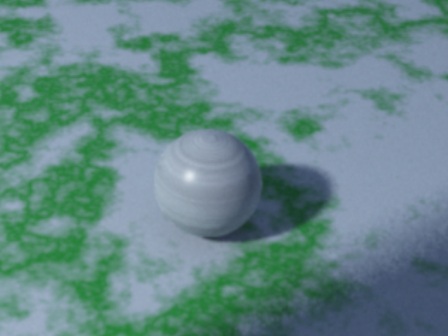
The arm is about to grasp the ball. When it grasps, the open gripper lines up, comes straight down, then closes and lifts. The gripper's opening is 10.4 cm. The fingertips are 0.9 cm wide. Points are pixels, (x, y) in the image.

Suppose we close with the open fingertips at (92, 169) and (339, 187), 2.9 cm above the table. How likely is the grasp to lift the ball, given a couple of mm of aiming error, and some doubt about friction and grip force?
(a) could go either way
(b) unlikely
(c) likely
a
